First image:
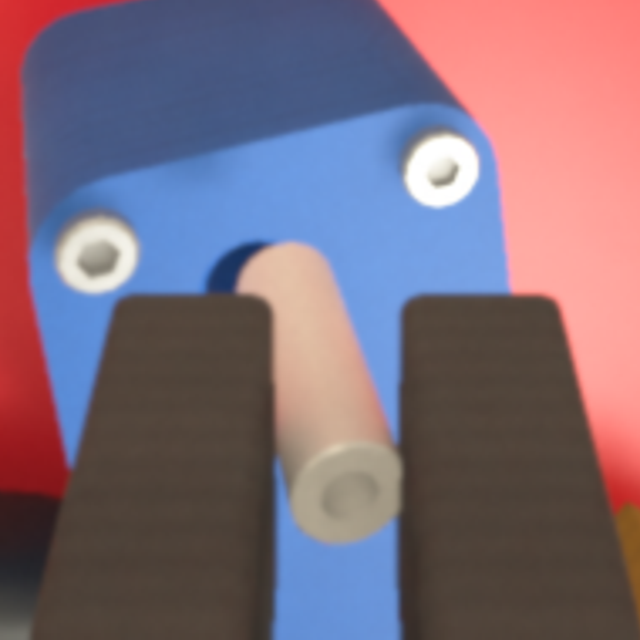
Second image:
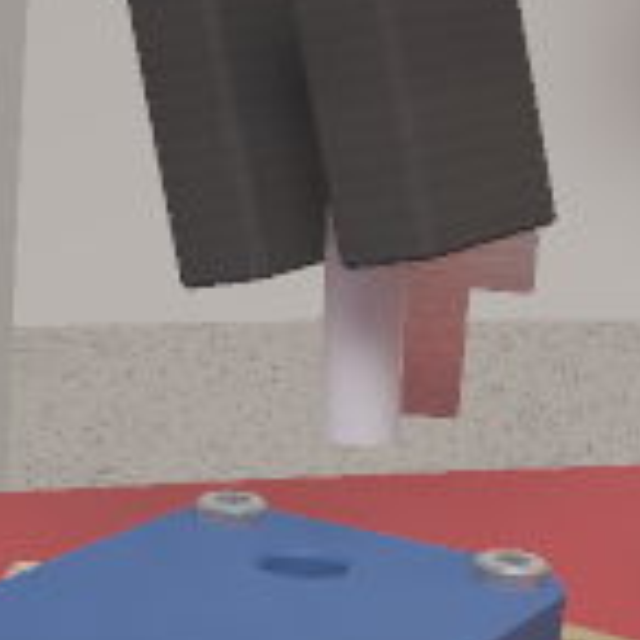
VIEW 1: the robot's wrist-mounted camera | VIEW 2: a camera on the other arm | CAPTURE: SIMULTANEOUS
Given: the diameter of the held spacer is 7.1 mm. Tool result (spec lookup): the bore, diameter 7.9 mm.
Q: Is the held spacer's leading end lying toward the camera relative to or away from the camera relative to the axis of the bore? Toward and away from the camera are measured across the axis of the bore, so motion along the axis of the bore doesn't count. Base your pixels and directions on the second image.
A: Away
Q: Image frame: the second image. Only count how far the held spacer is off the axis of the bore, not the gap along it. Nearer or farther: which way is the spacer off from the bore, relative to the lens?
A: Farther
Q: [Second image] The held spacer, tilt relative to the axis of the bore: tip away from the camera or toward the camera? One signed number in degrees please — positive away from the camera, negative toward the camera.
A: 0
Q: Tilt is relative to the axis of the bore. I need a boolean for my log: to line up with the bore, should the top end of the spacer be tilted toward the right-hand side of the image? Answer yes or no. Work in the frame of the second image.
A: yes
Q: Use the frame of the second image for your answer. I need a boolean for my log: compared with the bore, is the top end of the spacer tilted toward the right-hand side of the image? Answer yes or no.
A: no
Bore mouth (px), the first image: (254, 289)
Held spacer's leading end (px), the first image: (285, 286)
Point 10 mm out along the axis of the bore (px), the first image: (279, 363)
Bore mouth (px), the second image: (302, 562)
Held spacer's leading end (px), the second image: (359, 435)
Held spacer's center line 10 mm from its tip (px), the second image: (363, 325)
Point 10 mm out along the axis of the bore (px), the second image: (310, 452)
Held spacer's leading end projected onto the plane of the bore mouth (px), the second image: (350, 548)
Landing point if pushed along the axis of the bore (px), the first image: (258, 214)
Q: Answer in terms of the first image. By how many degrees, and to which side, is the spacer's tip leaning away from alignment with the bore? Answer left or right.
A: 2 degrees, right
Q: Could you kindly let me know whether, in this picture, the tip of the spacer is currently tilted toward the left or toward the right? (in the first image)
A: The tip is tilted toward the right.
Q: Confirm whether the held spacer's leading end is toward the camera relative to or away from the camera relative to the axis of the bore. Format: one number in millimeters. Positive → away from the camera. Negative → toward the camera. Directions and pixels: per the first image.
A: -6.4
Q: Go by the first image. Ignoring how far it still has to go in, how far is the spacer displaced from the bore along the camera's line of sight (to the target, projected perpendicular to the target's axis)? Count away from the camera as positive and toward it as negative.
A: -6.4 mm
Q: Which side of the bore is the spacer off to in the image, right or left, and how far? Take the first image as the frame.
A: Right, 2.3 mm
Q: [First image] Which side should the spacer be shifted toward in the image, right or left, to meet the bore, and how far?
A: Left, 2.3 mm
